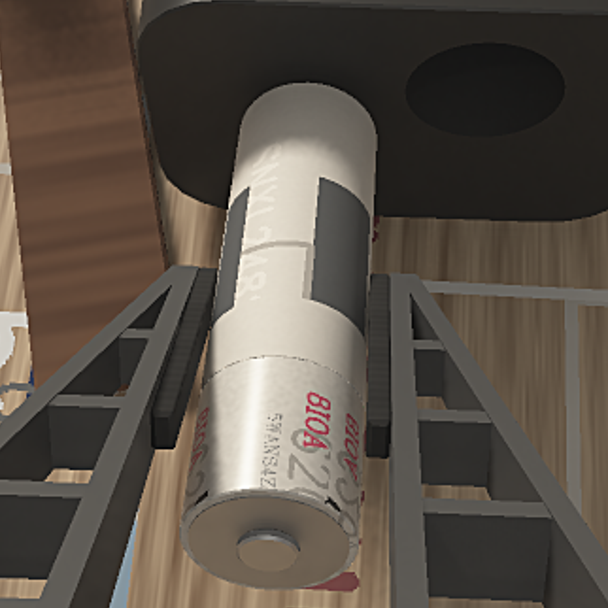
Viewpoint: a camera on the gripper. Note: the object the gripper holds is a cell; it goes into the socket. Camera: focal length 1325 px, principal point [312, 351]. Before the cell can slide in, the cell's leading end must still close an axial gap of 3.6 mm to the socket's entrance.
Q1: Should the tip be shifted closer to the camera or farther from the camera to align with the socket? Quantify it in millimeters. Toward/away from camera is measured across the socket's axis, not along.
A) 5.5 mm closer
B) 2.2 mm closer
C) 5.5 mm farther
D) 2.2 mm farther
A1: A
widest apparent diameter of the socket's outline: 160 px
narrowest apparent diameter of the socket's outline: 94 px
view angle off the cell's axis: 39 deg

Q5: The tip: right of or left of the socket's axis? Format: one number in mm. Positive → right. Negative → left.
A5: -23.1

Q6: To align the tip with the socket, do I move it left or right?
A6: right
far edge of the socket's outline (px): [478, 136]
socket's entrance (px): [484, 92]
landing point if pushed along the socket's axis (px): [309, 113]

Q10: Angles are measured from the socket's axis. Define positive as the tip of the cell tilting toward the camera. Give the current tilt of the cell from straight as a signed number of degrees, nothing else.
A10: -17
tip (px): [308, 136]

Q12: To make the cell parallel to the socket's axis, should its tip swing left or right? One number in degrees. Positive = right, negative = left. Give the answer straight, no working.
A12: 0
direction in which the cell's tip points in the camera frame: [0.06, -0.74, 0.67]
